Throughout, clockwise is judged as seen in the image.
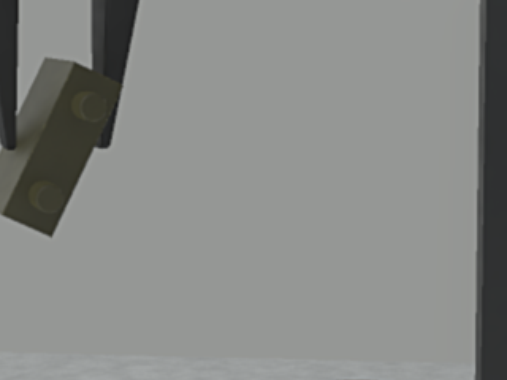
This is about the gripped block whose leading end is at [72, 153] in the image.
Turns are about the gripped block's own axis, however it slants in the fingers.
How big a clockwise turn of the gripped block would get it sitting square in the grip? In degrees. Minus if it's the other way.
-25

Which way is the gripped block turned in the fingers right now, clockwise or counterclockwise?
Clockwise
